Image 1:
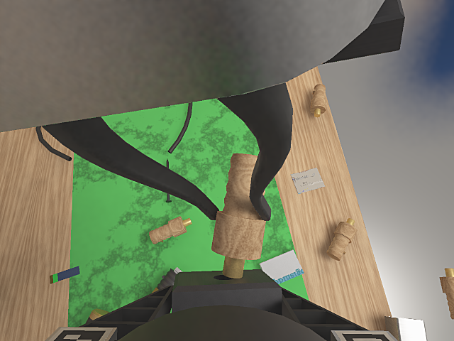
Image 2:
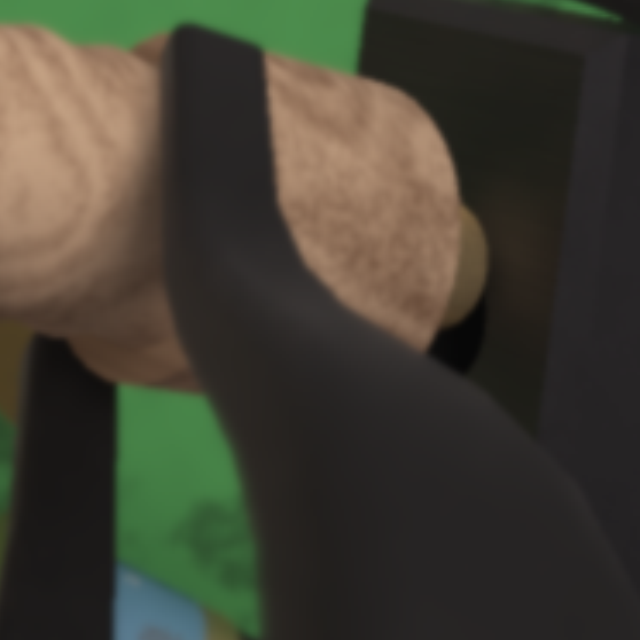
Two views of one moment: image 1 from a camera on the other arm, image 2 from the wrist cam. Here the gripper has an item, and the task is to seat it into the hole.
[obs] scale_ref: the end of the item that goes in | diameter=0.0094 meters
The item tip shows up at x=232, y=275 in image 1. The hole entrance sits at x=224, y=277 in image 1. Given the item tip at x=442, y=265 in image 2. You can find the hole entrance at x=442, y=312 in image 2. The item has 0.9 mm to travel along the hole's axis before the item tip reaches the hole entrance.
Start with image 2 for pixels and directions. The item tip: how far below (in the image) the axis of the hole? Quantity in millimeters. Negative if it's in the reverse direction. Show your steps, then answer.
Tip at x=442, y=265, hole at x=442, y=312
Gap along the axis ≈ 0.9 mm
Pushed straight in, it lands at x=452, y=265
Its miss has a component of 47.6 px up in the image
Scale that way ≈ 13.98 px/mm
Offset = 47.6 / 13.98 = 3.4 mm
=> -3.4
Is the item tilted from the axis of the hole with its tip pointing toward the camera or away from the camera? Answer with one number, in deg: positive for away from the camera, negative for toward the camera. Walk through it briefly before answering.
If it were straight, the item would be seen about 51° from end-on
It's seen about 45° from end-on
Its tail end leans 51 - 45 = 6° toward the camera, so its tip points away from the camera
=> 6
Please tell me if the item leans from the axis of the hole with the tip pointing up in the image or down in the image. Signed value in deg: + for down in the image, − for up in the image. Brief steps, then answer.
Tip at x=442, y=265
30 mm back along its center line: x=122, y=197
If it were straight, that would be at x=86, y=257
The difference has a component of 59.3 px up in the image
At about 15.62 px/mm, that's 59.3 / 15.62 = 3.8 mm
Its tail end leans asin(3.8 / 30) = 7° that way, so its tip points down in the image
=> 7
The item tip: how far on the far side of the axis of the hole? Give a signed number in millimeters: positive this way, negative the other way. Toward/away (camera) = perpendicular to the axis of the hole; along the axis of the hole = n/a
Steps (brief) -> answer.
Image 2: tip at x=442, y=265, hole at x=442, y=312
Image 1: tip at x=232, y=275, hole at x=224, y=277
Let g be the gap along the axis, d the offset away from image 2's camera, and s the offset downward in image 2
s ≈ -3.4 mm
In image 2 it looks -0.1 mm out along the axis: 0.78 g + 0.63 d + 0.01 s = -0.1
In image 1 it looks 0.9 mm out along the axis: 0.97 g + 0.21 d - 0.08 s = 0.9
Solving: g = 0.9 mm, d = -1.2 mm
=> -1.2
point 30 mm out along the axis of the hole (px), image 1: x=224, y=211
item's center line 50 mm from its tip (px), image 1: x=248, y=167
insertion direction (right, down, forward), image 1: [0.01, 0.99, -0.14]
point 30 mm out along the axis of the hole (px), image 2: x=87, y=310
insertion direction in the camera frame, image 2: [0.84, 0.14, 0.52]
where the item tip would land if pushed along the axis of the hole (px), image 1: x=232, y=277
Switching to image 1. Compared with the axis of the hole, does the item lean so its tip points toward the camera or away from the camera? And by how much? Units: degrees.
away, 4 degrees
